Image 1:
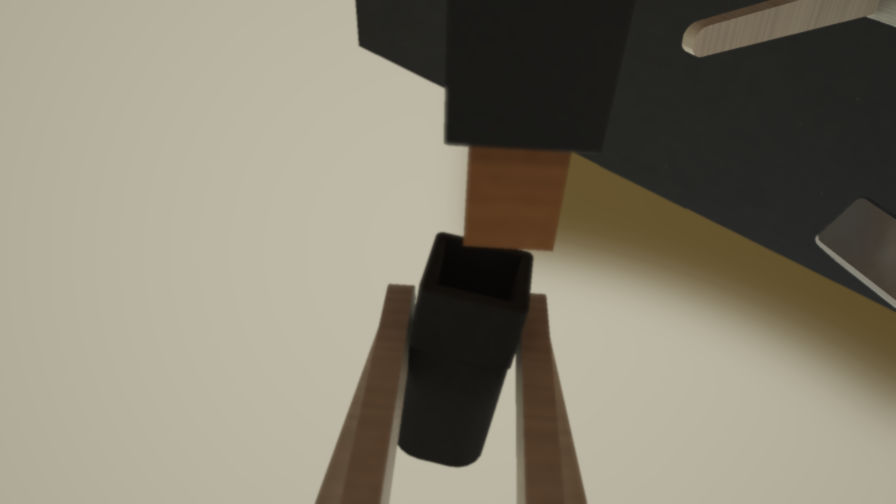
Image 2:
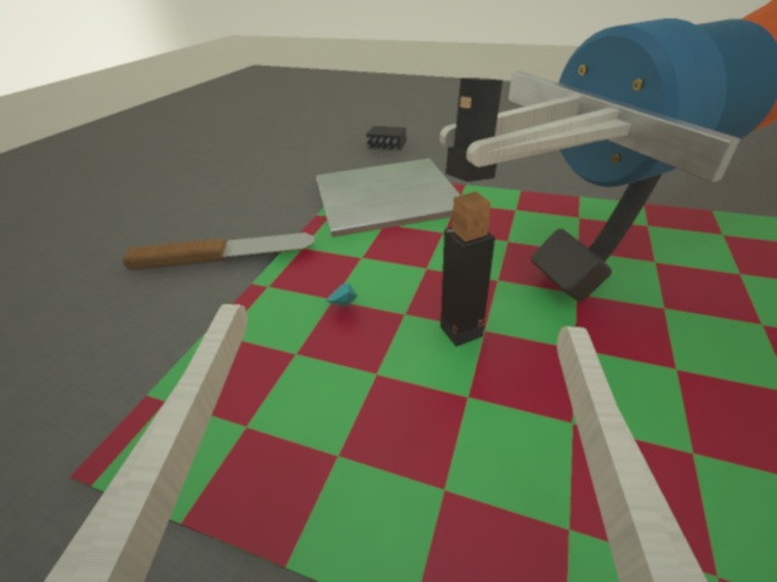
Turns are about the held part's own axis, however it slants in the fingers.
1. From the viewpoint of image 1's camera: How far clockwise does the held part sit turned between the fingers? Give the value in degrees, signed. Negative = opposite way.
+5.6
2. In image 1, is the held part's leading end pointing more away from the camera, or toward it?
toward
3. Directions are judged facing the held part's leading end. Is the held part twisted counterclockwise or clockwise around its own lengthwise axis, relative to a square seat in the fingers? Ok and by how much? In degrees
clockwise, 5.6°
